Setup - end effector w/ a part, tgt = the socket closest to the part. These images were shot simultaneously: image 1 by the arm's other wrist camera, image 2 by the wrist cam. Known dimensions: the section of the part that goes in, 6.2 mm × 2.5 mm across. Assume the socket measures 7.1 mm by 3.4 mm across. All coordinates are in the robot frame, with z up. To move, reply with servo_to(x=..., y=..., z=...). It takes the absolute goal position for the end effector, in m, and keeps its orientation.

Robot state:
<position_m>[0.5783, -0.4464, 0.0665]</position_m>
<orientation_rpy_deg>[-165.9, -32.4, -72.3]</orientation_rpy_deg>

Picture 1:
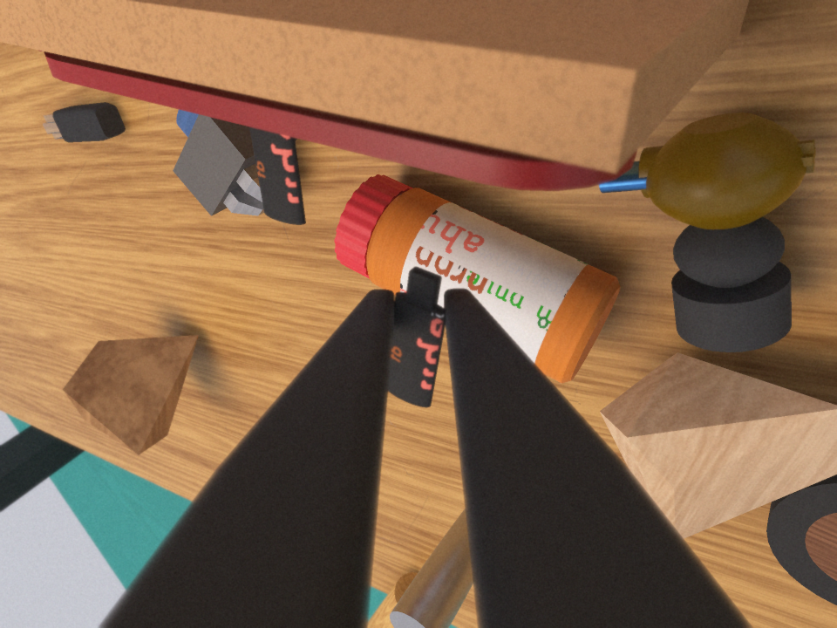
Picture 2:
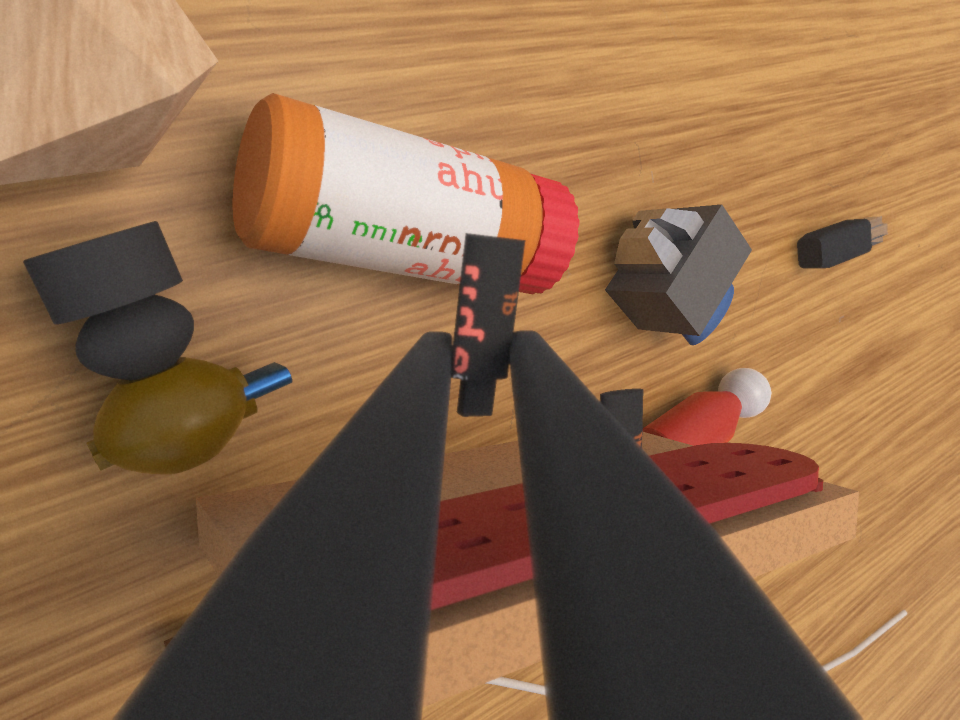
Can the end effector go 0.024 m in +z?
servo_to(x=0.5783, y=-0.4464, z=0.0905)
